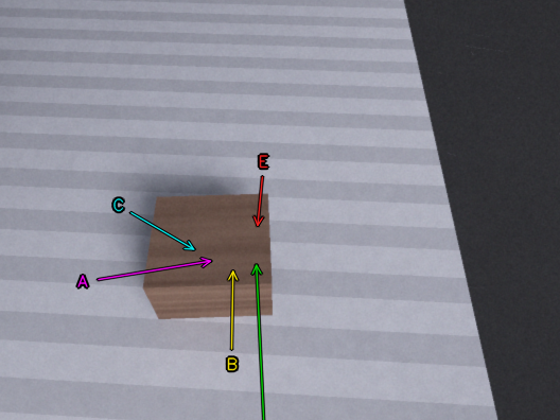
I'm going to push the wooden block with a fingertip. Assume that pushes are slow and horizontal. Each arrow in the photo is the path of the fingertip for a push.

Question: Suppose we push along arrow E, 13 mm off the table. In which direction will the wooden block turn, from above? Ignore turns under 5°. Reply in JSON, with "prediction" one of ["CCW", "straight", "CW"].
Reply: {"prediction": "CW"}

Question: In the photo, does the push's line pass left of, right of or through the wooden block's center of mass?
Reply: Right of it

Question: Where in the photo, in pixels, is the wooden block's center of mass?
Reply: (214, 255)

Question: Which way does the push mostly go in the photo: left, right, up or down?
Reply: down

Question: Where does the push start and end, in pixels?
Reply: From (262, 176) to (257, 225)
